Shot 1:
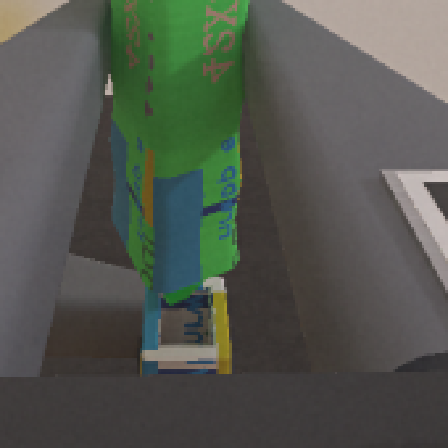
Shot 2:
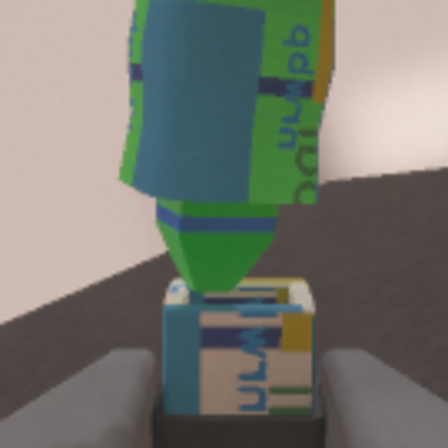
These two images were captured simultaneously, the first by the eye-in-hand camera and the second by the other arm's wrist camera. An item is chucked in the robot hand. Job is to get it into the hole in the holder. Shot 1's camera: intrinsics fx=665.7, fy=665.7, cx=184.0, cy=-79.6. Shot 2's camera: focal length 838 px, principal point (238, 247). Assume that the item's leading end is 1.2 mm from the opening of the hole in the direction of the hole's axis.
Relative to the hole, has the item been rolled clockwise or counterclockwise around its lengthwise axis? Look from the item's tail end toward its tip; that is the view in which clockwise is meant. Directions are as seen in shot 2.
Counterclockwise
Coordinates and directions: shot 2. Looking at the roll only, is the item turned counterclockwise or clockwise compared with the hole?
Counterclockwise
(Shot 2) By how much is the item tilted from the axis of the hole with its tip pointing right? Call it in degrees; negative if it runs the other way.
-6
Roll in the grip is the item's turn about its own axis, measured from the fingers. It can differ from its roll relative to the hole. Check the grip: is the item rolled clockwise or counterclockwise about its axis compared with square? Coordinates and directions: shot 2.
Counterclockwise
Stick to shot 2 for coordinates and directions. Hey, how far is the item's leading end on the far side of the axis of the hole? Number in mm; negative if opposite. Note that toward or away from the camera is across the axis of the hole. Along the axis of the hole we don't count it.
-2.2
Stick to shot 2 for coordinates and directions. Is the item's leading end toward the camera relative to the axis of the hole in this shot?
Yes
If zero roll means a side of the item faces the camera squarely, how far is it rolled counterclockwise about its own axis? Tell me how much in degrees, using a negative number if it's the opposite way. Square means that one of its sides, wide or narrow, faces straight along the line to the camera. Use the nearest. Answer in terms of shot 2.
24
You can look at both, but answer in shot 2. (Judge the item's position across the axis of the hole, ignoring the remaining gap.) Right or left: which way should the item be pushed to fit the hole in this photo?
It should be pushed to the right.
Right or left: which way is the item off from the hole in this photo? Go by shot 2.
It's off to the left.
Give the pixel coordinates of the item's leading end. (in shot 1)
(171, 291)
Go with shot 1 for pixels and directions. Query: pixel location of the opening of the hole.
(185, 313)
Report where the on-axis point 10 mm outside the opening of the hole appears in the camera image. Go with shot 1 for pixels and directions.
(185, 260)
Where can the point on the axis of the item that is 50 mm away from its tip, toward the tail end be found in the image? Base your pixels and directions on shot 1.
(174, 26)
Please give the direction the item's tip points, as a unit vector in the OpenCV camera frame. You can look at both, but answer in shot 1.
[-0.01, 0.96, 0.29]
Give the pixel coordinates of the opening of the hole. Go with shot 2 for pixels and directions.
(238, 293)
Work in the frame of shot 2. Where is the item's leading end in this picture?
(208, 288)
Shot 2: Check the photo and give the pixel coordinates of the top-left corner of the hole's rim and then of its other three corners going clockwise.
(189, 283), (288, 283), (292, 303), (185, 303)
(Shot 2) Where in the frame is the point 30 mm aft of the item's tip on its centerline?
(232, 27)
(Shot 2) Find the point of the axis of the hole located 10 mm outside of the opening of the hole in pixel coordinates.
(238, 211)
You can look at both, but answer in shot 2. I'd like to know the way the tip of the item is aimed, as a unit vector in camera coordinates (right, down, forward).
[-0.10, 0.97, 0.21]
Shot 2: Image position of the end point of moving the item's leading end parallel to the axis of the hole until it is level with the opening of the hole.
(208, 298)
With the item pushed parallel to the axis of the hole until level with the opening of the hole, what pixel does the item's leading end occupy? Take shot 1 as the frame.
(171, 297)
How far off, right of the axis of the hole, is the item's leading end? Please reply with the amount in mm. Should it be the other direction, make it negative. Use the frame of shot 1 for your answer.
-2.3
